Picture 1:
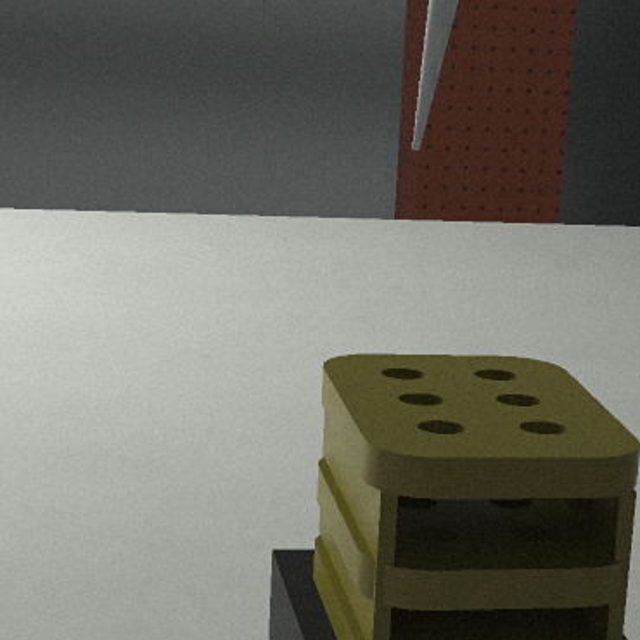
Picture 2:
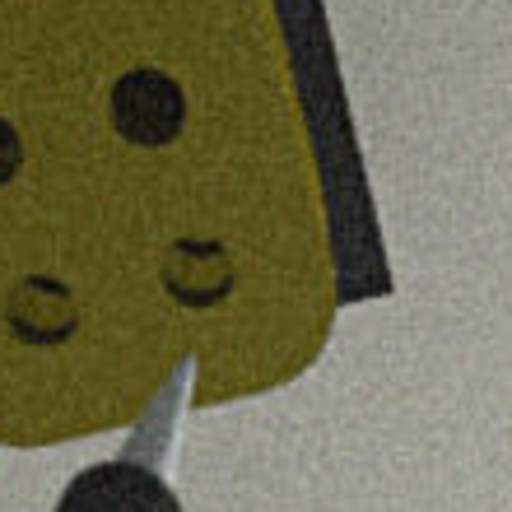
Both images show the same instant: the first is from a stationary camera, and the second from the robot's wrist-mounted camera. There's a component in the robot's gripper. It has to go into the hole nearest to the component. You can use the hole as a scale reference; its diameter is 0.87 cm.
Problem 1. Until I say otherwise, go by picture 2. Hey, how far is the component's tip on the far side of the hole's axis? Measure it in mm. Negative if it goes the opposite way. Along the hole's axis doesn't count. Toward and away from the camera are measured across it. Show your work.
Picture 2: tip at (189, 361), hole at (197, 271)
Picture 1: tip at (415, 150), hole at (403, 373)
Let g be the gap along the axis, d the offset away from picture 2's camera, and s the offset to the right in picture 2
s ≈ -0.5 mm
In picture 2 it looks 8.4 mm out along the axis: 0.29 g + 0.96 d = 8.4
In picture 1 it looks 42.1 mm out along the axis: 0.97 g + 0.24 d + 0.03 s = 42.1
Solving: g = 44.6 mm, d = -4.7 mm
Final answer: -4.7
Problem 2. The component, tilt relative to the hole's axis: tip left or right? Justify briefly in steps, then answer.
Tip at (189, 361)
30 mm back along its center line: (138, 481)
If it were straight, that would be at (184, 480)
The difference has a component of 45.9 px left
At about 12.12 px/mm, that's 45.9 / 12.12 = 3.8 mm
Its tail end leans asin(3.8 / 30) = 7° that way, so its tip points right
Final answer: Right
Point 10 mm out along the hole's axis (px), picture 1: (405, 324)
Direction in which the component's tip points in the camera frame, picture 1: [-0.21, 0.94, 0.28]
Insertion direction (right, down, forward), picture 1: [-0.08, 0.95, 0.29]
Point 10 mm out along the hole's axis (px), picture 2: (196, 298)
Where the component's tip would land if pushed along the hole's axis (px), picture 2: (194, 232)
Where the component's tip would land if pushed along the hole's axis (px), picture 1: (402, 379)
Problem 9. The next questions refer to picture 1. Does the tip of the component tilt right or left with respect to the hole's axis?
Left
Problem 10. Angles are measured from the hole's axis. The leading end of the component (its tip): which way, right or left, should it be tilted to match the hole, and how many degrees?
Right, 7°
